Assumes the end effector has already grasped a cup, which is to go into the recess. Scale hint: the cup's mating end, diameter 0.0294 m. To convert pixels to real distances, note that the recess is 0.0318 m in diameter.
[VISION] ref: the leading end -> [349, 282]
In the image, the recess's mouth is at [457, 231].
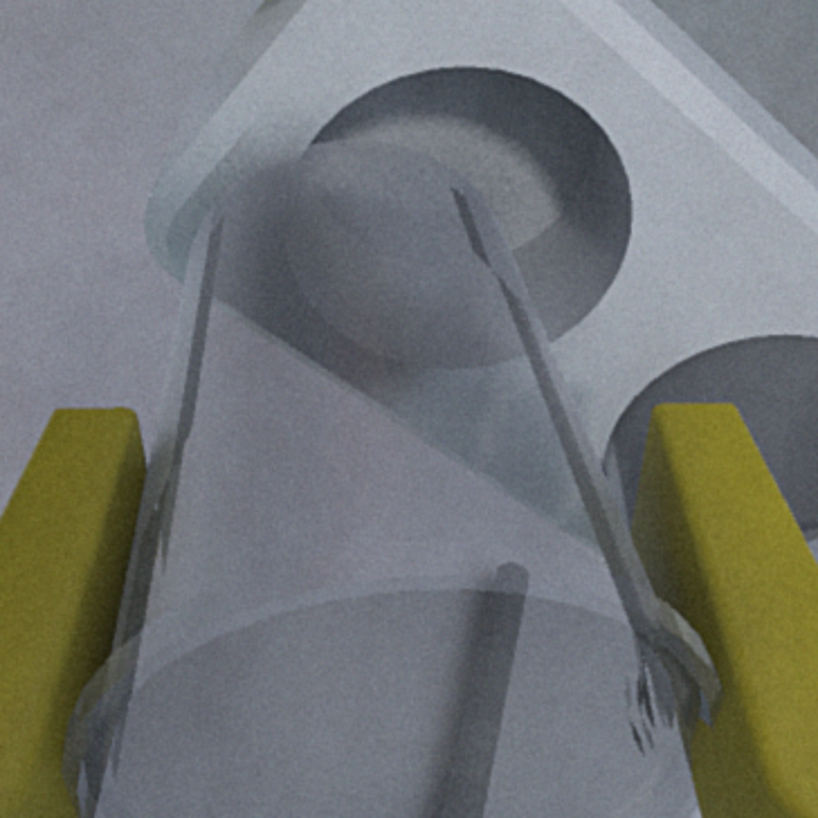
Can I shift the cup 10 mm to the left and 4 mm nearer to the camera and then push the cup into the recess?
Not yet. That move goes the wrong way. Tilt the cup's back end 5 degrees to the left and 3 degrees nearer to the camera, pivoting on its leading end. Shift the cup 10 mm to the right and 4 mm nearer to the camera. Then push it straight in.
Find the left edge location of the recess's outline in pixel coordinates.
[284, 235]
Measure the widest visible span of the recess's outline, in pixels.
349 px
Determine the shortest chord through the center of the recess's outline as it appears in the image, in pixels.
300 px
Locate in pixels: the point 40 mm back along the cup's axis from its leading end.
[388, 656]
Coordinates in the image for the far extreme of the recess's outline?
[456, 369]
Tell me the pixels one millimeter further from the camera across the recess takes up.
9.5
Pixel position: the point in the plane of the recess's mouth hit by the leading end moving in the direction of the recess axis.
[350, 270]
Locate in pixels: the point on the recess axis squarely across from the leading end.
[459, 243]
